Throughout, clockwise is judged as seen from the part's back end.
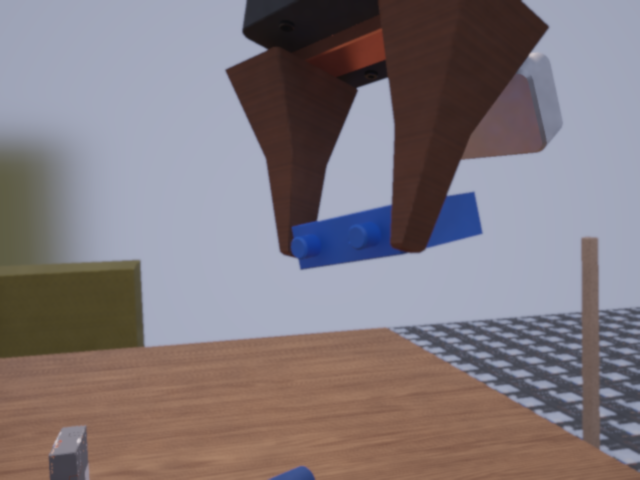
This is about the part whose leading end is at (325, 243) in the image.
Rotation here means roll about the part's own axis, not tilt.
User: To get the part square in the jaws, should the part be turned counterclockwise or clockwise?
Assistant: Counterclockwise
